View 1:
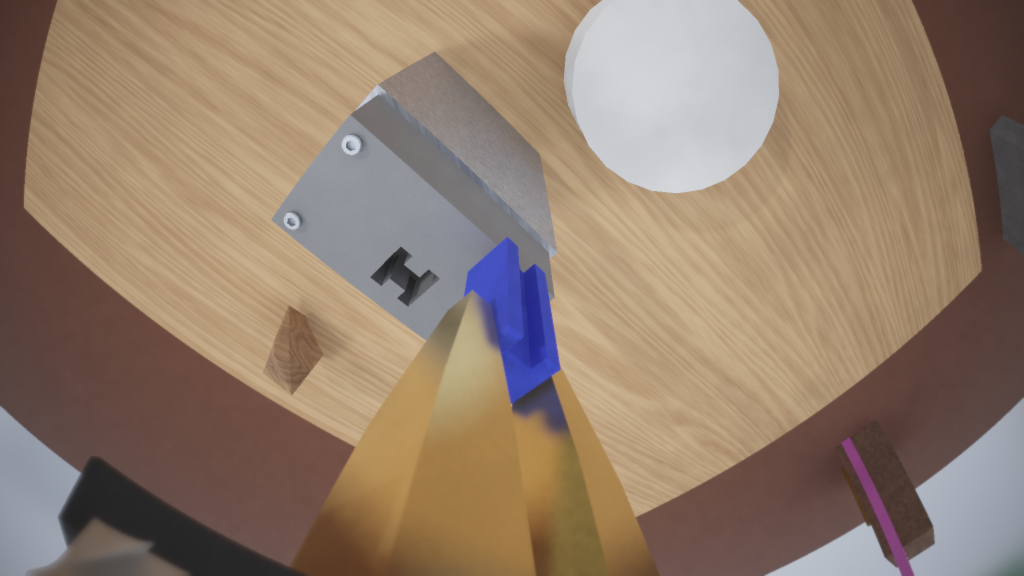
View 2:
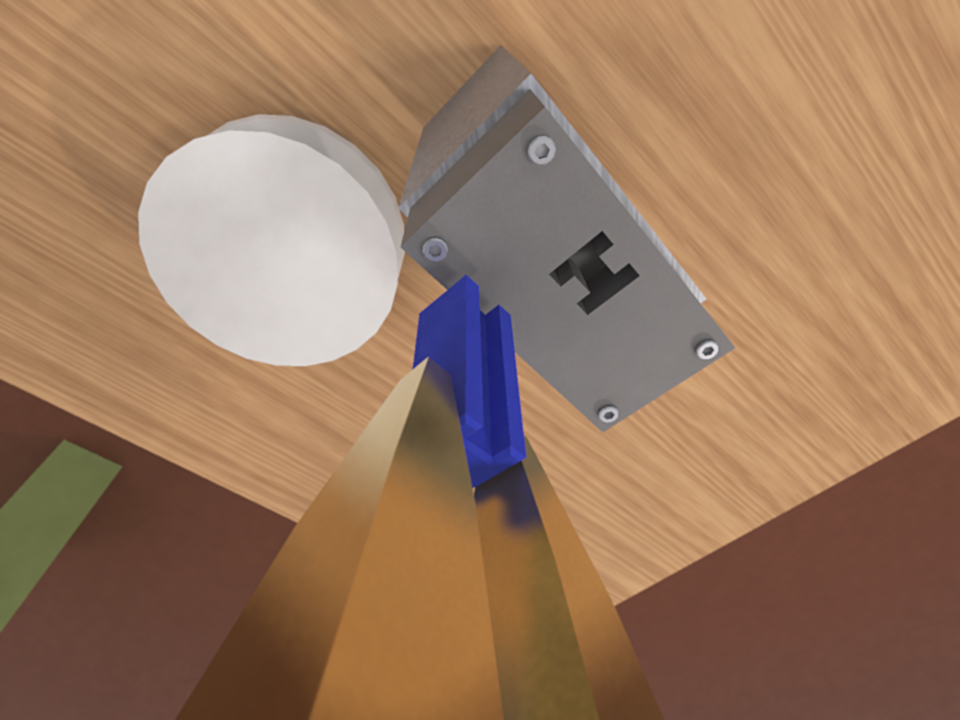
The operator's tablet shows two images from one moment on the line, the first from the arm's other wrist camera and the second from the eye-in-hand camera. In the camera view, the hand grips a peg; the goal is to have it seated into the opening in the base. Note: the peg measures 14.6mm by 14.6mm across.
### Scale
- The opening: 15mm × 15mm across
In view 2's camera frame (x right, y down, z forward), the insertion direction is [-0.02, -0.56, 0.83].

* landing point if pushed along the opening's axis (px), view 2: (464, 299)
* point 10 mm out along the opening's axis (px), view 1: (397, 298)
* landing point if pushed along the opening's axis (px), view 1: (506, 259)
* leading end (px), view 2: (465, 311)
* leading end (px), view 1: (506, 270)
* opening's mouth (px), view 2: (594, 275)
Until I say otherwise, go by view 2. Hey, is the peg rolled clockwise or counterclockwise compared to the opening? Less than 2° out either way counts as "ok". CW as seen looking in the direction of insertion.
ok
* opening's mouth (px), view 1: (404, 277)
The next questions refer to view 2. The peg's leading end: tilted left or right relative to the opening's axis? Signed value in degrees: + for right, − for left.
2.2
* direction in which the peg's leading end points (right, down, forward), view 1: [-0.01, -0.48, 0.88]
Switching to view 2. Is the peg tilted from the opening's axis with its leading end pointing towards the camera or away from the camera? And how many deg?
towards, 5.7°
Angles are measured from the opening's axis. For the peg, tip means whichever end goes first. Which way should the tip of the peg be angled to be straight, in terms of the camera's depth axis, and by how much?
Away from the camera, 5.7°
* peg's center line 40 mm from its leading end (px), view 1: (506, 364)
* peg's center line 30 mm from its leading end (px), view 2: (464, 407)
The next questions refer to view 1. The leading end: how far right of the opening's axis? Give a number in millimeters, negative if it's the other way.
27.7
